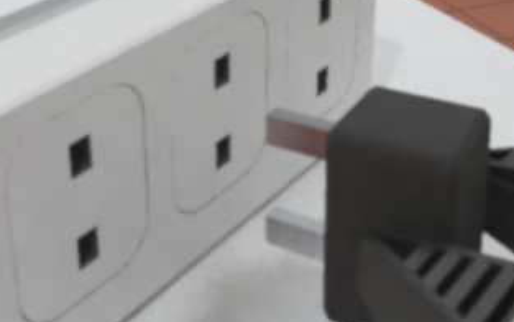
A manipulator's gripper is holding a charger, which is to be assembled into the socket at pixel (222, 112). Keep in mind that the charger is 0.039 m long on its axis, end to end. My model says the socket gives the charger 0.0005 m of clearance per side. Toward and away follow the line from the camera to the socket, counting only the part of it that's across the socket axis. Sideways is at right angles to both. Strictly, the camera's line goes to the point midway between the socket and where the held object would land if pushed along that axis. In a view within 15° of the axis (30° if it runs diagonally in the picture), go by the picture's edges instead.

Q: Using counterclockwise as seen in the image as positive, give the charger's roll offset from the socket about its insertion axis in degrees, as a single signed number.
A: -4
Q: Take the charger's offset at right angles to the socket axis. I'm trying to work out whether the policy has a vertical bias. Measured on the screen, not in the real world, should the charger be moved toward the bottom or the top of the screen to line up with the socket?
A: Top
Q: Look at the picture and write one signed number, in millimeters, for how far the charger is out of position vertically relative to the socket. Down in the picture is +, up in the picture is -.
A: +8.2 mm
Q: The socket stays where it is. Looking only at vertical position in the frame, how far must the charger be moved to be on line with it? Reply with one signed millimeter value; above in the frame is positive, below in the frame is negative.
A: +8.2 mm
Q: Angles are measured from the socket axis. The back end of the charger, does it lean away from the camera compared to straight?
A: Yes
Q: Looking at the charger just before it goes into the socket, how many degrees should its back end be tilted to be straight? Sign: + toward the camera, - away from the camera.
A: +5°
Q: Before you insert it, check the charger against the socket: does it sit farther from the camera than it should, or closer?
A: Closer
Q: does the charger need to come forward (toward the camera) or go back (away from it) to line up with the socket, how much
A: back, 16.6 mm
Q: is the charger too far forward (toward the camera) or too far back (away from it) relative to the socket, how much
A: too far forward, 16.6 mm
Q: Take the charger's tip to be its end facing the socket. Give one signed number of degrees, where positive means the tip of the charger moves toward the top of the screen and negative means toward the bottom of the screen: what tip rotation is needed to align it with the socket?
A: 8
